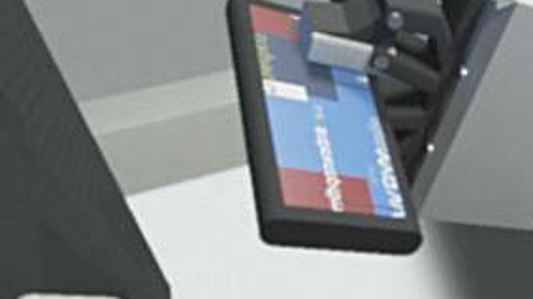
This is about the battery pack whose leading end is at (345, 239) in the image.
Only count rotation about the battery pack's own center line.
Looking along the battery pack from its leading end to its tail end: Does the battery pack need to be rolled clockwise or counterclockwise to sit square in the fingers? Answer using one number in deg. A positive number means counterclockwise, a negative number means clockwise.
1
